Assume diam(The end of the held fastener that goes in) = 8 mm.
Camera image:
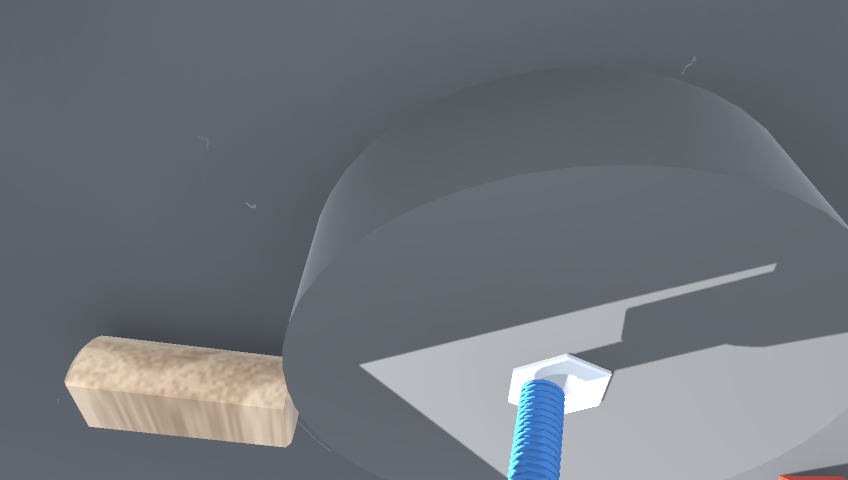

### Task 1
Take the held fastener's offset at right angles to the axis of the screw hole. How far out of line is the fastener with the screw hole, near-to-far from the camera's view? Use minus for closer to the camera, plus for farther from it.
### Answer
-4.6 mm
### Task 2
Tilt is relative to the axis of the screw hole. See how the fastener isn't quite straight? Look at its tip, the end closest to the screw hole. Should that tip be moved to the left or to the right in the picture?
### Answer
Left
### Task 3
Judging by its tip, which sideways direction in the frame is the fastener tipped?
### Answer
Right
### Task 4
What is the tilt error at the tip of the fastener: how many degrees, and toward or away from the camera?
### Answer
8° away from the camera
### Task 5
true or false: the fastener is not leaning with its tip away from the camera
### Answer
false
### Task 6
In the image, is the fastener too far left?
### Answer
Yes
